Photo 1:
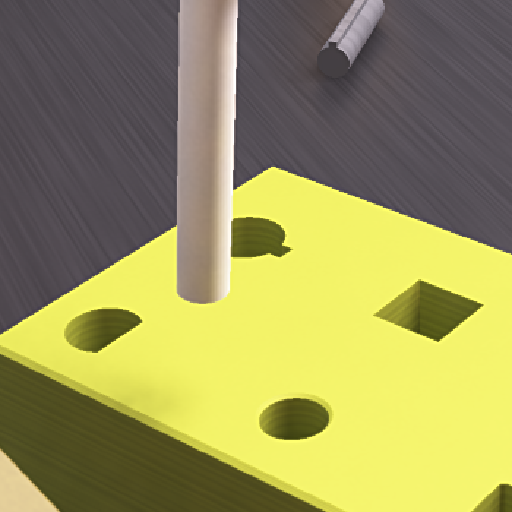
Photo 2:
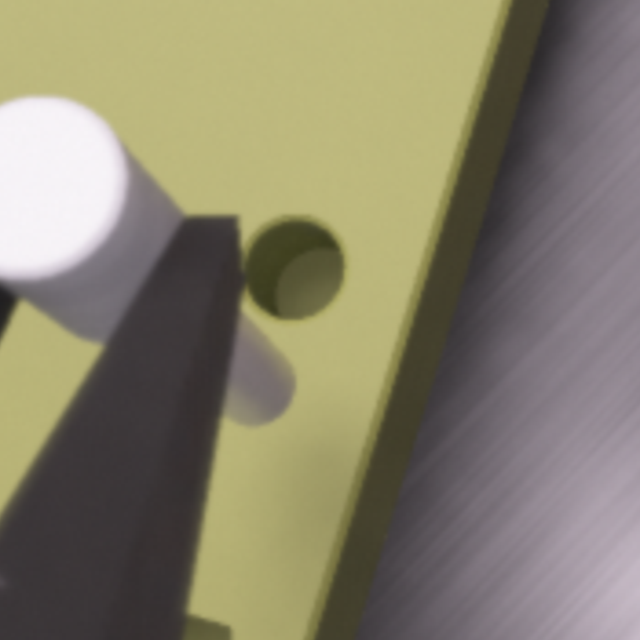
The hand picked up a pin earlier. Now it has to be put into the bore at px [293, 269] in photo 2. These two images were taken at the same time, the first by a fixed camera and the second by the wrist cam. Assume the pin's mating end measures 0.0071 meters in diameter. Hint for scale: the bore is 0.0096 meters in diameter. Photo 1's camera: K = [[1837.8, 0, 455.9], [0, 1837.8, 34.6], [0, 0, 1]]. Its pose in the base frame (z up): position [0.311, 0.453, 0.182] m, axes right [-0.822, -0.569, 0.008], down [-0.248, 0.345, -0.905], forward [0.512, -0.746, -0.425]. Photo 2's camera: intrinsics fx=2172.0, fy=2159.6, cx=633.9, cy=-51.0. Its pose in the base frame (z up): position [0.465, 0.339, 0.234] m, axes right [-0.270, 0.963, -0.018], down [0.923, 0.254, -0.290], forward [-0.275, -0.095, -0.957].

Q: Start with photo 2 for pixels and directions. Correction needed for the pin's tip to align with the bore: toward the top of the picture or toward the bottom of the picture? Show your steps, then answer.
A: Tip at (254, 385), bore at (293, 269)
Gap along the axis ≈ 17.9 mm
Pushed straight in, it lands at (290, 403)
Its miss has a component of 134.6 px toward the bottom of the picture
Scale that way ≈ 10.66 px/mm
Offset = 134.6 / 10.66 = 12.6 mm
So: up
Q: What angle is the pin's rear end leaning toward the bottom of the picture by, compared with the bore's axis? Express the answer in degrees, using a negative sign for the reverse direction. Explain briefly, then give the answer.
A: Tip at (254, 385)
50 mm back along its center line: (106, 253)
If it were straight, that would be at (108, 308)
The difference has a component of 55.9 px toward the top of the picture
At about 15.67 px/mm, that's 55.9 / 15.67 = 3.6 mm
Its rear end leans asin(3.6 / 50) = 4° that way, so its tip points toward the bottom of the picture
So: -4
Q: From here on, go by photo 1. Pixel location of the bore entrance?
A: (293, 416)
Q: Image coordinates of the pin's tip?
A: (202, 288)
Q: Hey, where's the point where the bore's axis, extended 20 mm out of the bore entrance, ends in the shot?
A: (289, 292)
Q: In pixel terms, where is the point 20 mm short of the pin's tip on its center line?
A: (205, 159)
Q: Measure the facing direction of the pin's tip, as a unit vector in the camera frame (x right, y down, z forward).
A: [-0.08, 0.90, 0.44]
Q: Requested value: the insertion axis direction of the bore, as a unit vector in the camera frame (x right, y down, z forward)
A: [-0.01, 0.91, 0.42]
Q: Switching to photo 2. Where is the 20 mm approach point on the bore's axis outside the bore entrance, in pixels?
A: (254, 234)
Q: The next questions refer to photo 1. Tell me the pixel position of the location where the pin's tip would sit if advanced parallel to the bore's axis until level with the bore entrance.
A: (209, 398)
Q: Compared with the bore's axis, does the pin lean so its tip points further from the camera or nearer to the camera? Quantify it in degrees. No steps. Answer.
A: further, 1 deg
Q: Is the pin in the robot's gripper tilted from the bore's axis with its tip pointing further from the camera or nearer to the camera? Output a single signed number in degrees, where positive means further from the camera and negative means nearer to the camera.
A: 1
